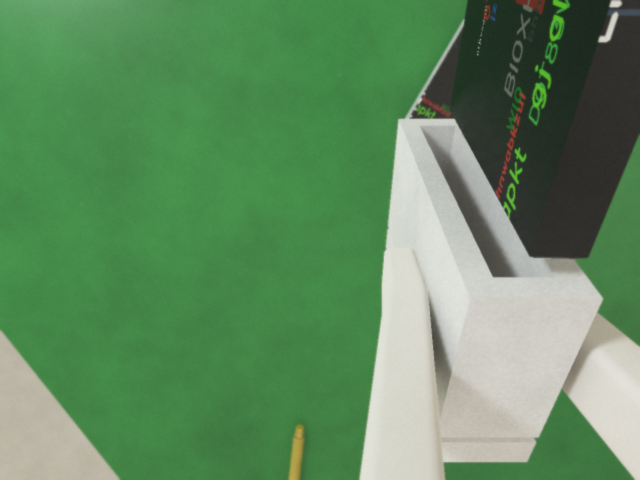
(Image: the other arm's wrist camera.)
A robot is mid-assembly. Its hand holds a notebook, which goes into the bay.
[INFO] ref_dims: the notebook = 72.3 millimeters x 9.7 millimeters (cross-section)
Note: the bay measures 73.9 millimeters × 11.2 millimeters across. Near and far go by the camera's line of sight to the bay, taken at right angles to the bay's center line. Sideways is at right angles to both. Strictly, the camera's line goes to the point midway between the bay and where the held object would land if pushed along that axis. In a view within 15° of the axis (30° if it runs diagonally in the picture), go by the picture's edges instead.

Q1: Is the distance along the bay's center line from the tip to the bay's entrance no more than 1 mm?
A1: no
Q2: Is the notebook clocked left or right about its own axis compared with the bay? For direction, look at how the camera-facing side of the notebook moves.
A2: left
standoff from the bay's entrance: 4.8 mm
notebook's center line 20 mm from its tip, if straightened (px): (519, 80)
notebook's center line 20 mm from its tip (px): (519, 80)
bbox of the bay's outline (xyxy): [419, 125, 555, 277]
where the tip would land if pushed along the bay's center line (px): (493, 186)
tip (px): (498, 167)
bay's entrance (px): (469, 181)
